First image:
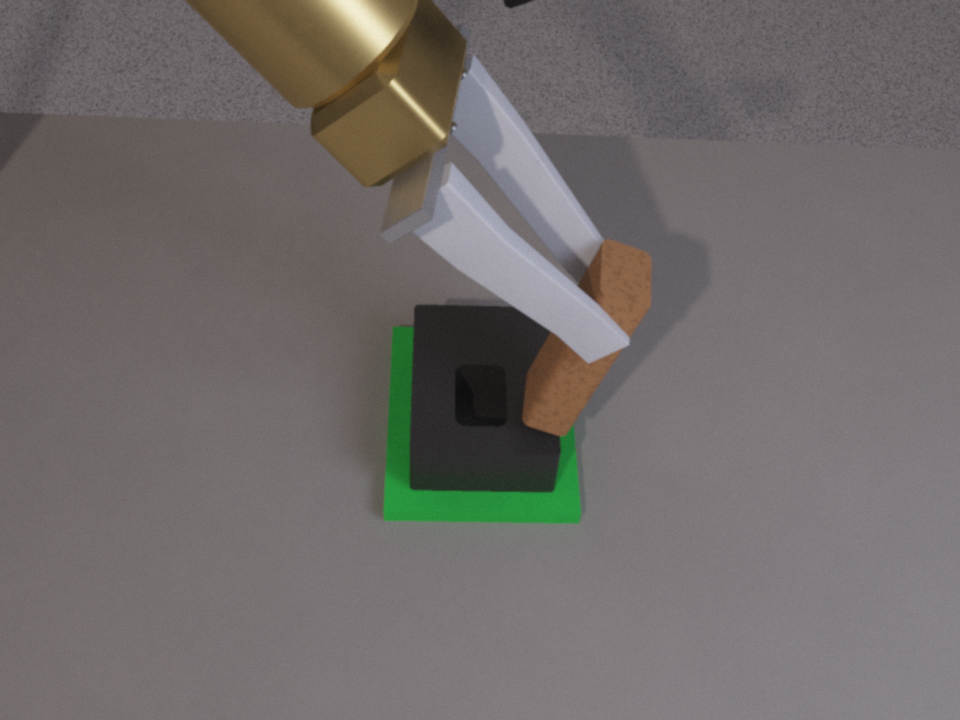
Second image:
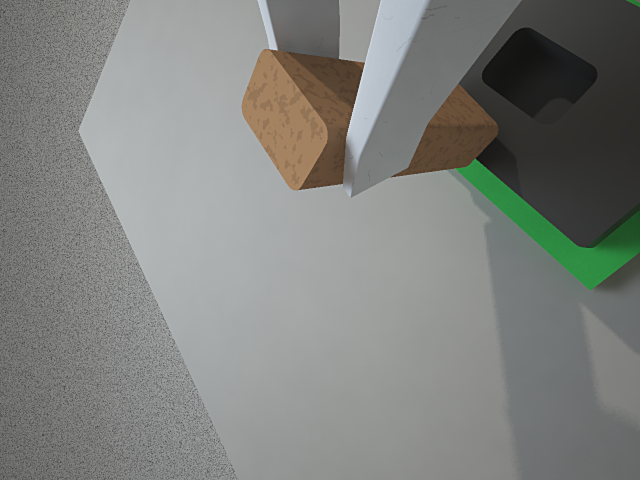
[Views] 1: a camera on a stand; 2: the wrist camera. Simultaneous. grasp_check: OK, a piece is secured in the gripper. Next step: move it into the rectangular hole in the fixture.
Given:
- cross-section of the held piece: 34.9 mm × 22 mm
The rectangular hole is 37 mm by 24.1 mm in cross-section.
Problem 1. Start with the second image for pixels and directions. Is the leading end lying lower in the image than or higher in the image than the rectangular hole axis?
lower
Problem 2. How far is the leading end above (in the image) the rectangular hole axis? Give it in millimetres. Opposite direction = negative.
-14
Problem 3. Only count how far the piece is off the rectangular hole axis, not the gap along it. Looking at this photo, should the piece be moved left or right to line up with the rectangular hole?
It should be moved right.
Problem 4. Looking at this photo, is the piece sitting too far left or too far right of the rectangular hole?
It's sitting too far left.
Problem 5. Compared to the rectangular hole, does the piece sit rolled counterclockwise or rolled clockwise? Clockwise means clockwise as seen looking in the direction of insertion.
clockwise
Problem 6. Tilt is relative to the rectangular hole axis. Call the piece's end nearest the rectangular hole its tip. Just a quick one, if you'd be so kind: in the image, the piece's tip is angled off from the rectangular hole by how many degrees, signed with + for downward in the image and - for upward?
-12°
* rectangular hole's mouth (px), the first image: (480, 394)
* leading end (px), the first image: (547, 402)
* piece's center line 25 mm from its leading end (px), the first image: (567, 368)
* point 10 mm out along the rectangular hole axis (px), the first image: (481, 381)
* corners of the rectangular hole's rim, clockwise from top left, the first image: (455, 364), (505, 365), (507, 427), (455, 425)
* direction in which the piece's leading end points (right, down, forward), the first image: [-0.33, 0.63, 0.71]
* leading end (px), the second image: (453, 121)
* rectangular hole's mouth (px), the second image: (535, 75)
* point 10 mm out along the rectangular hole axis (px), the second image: (529, 65)
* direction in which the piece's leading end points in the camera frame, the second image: [0.74, -0.19, 0.64]
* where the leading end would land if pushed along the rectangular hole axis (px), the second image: (460, 125)
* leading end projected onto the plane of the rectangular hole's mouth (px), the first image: (545, 412)
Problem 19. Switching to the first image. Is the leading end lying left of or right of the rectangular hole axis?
right
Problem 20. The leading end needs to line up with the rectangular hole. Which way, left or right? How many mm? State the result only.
31 mm left
